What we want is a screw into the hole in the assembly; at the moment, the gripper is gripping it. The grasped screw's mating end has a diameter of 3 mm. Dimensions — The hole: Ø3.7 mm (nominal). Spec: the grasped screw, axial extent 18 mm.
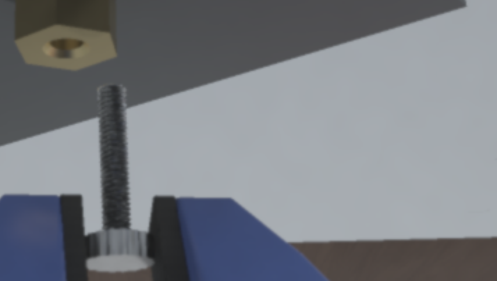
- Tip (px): (111, 88)
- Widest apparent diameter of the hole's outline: 34 px
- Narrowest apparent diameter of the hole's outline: 15 px
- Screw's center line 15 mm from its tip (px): (116, 229)
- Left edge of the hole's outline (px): (49, 49)
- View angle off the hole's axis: 64.9°
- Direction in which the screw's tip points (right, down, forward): [-0.01, -0.94, 0.33]
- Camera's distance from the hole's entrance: 10.9 cm
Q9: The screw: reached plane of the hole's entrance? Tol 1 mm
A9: No
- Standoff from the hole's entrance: 5.7 mm
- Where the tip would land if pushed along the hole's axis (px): (110, 38)
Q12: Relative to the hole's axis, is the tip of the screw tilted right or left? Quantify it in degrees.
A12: Left, 1.0°
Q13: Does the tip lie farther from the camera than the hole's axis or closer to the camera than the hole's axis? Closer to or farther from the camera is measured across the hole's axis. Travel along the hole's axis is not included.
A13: Closer
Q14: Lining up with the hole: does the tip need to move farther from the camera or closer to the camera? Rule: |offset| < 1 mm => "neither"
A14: Farther
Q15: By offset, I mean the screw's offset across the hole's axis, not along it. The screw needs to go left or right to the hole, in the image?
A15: Left
